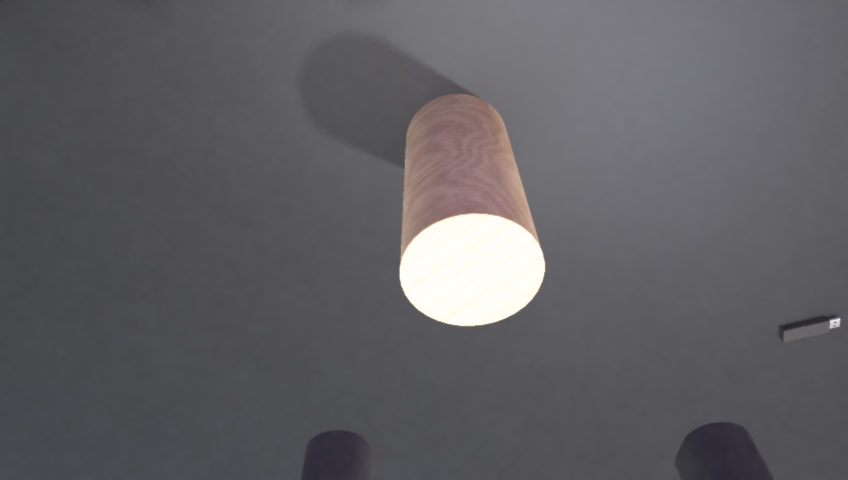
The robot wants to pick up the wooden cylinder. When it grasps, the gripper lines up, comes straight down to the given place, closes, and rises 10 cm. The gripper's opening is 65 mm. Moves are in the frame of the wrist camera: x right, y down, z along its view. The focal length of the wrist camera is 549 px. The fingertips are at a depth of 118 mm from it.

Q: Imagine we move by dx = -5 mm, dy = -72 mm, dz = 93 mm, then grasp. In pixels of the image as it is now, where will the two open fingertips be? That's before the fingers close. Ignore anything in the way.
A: (382, 173) and (552, 168)

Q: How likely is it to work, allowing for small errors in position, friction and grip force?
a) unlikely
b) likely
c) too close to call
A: c

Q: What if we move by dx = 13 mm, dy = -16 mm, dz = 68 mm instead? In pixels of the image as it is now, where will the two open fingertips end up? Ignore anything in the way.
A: (430, 330) and (623, 325)

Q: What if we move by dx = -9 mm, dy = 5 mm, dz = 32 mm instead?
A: (351, 426) and (589, 421)

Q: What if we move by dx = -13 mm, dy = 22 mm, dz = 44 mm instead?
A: (344, 469) and (564, 464)
